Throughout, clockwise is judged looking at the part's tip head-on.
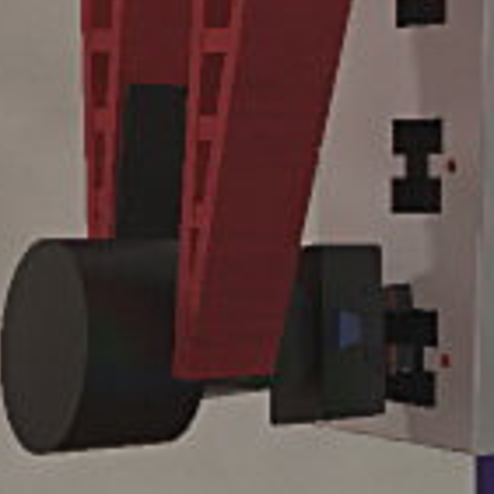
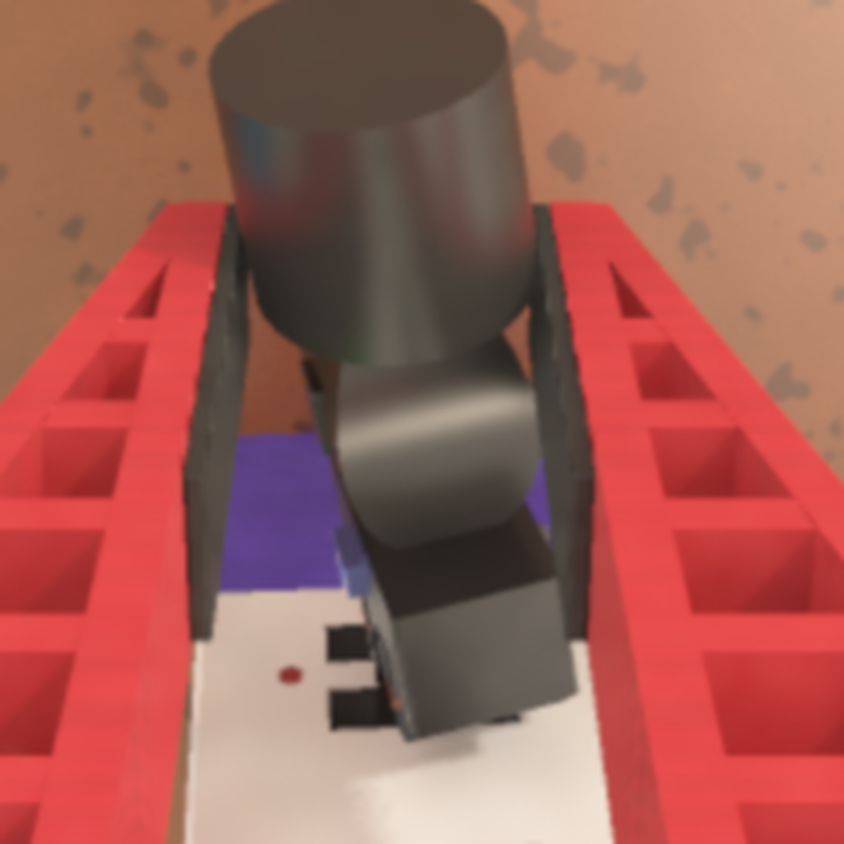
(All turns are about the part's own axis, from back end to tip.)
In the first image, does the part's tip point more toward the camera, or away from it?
Away
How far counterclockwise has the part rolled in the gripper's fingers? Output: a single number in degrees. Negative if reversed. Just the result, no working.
-12.0
